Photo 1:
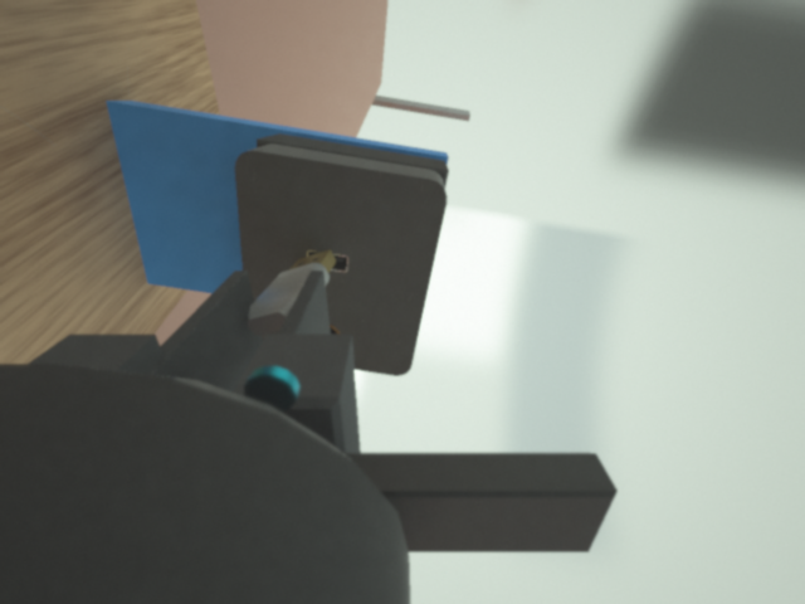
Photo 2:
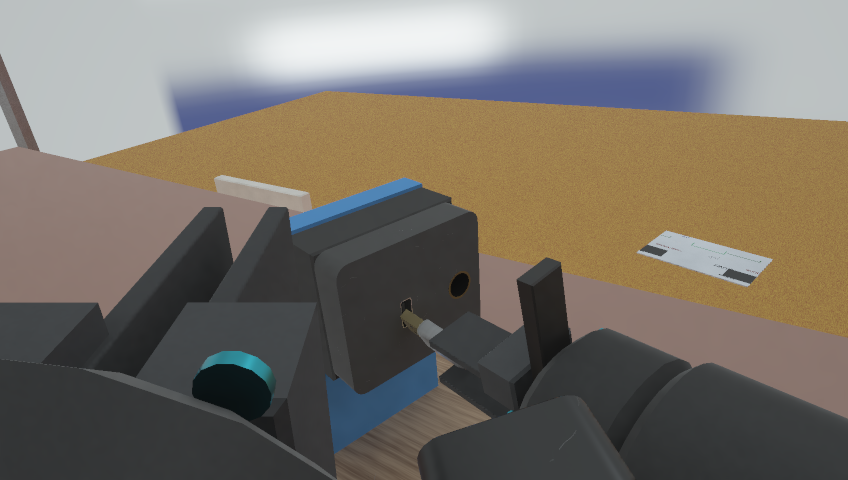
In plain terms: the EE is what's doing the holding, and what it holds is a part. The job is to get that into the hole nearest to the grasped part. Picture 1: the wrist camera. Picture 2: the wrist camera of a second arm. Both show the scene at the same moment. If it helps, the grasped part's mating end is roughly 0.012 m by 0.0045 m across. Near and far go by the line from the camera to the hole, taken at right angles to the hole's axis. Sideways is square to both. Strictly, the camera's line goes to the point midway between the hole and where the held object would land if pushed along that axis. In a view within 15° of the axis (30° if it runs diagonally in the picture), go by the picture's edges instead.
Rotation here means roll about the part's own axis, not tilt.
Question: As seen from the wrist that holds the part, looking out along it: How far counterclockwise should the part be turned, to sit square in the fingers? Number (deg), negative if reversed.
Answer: -20
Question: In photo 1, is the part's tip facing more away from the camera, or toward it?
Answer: away
